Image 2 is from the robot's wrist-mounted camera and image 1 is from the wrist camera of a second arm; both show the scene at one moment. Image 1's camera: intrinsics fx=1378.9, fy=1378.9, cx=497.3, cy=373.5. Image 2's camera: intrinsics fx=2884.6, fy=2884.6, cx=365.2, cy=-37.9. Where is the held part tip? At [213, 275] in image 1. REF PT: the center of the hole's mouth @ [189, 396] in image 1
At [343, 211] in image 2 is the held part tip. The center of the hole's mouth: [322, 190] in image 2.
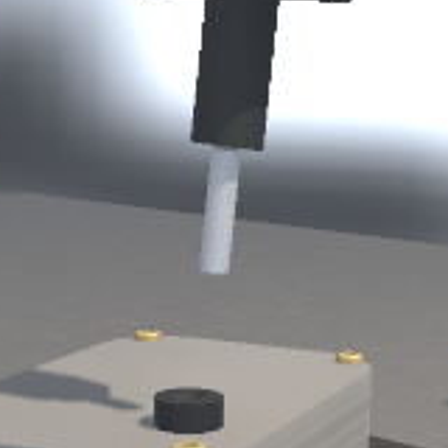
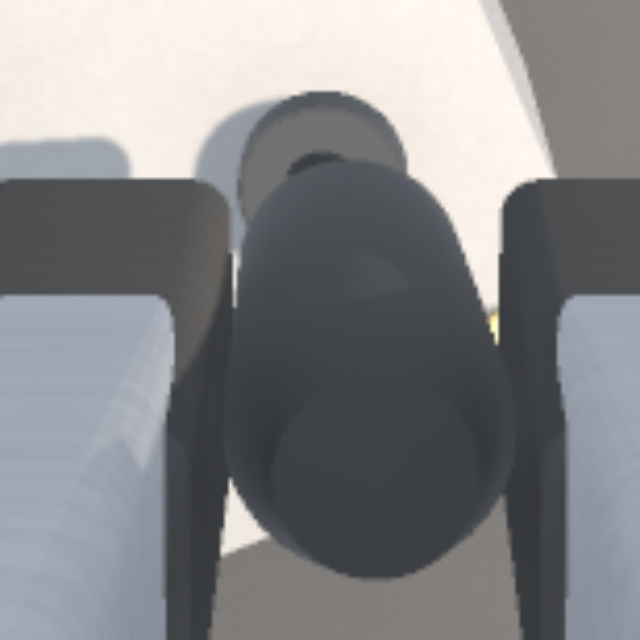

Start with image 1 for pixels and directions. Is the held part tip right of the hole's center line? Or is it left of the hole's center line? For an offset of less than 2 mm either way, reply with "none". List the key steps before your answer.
Leading end at [213, 275], hole at [189, 396]
Gap along the axis ≈ 17.2 mm
Pushed straight in, it lands at [211, 394]
Its miss has a component of 22.8 px right
Scale that way ≈ 7.2 px/mm
Offset = 22.8 / 7.2 = 3.2 mm
Final answer: right

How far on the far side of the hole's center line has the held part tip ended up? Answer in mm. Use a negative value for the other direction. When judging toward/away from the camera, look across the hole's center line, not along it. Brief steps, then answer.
Image 1: leading end at [213, 275], hole at [189, 396]
Image 2: leading end at [343, 211], hole at [322, 190]
Let g be the gap along the axis, d the offset away from image 1's camera, and s the offset to the right in image 1
s ≈ 3.2 mm
In image 1 it looks 16.9 mm out along the axis: 0.97 g + 0.25 d = 16.9
In image 2 it looks 1.1 mm across the axis (right is positive): -0.78 d + 0.62 s = 1.1
Solving: g = 17.1 mm, d = 1.1 mm
Final answer: 1.1

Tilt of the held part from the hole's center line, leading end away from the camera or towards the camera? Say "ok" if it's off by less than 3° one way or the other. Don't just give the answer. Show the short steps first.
If it were straight, the held part would be seen about 81° from end-on
It's seen about 83° from end-on
Its rear end leans 83 - 81 = 2° away from the camera, so its leading end points towards the camera
Final answer: ok

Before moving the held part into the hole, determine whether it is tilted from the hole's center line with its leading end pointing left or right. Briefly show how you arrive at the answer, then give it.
Leading end at [213, 275]
30 mm back along its center line: [236, 58]
If it were straight, that would be at [215, 55]
The difference has a component of 20.6 px right
At about 7.51 px/mm, that's 20.6 / 7.51 = 2.7 mm
Its rear end leans asin(2.7 / 30) = 5° that way, so its leading end points left
Final answer: left
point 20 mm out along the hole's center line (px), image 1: [190, 255]
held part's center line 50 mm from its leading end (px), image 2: [370, 431]
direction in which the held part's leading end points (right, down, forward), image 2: [-0.03, -0.06, 1.00]
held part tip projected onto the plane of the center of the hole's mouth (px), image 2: [345, 137]

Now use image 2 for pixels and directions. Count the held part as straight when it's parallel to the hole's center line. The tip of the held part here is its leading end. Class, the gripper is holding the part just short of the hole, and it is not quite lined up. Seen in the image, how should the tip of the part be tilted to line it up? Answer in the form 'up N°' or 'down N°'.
up 6°

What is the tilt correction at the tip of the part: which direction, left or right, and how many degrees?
Right, 2°

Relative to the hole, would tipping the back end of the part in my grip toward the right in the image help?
No
